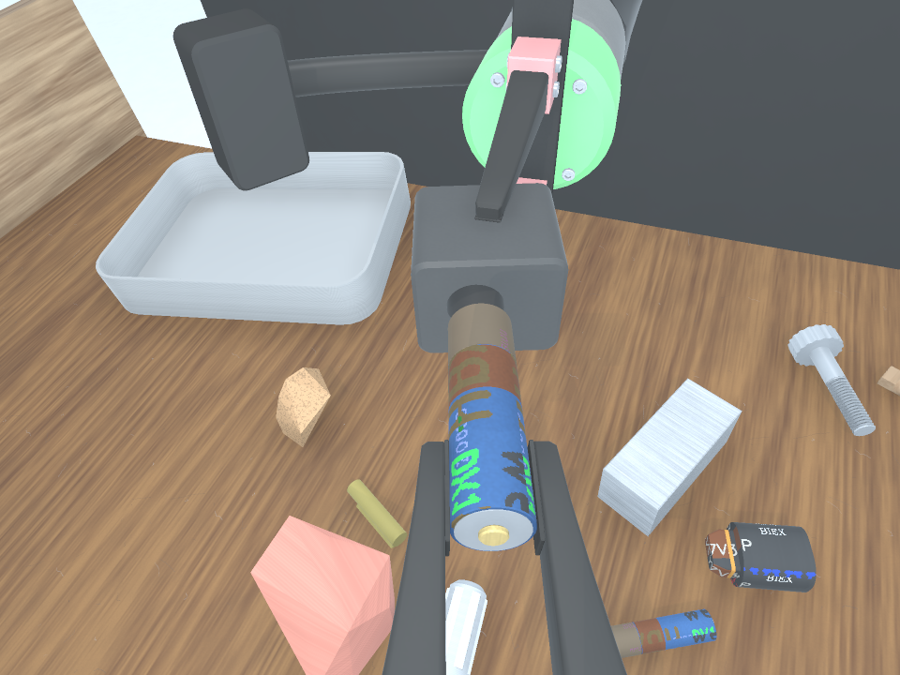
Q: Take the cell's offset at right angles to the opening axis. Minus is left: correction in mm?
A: -0.7 mm

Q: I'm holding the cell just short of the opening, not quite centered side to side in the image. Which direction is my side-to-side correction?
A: Leftward.

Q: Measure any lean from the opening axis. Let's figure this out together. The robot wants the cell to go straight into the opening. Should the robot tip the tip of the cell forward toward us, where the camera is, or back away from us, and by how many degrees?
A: Forward toward us, 4.0 degrees.

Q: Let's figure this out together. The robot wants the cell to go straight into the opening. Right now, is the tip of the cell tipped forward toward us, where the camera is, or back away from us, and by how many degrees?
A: Back away from us, 4.0 degrees.

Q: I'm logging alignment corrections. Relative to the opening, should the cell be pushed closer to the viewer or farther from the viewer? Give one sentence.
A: It should be pushed farther from the viewer.

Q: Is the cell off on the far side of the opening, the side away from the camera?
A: No
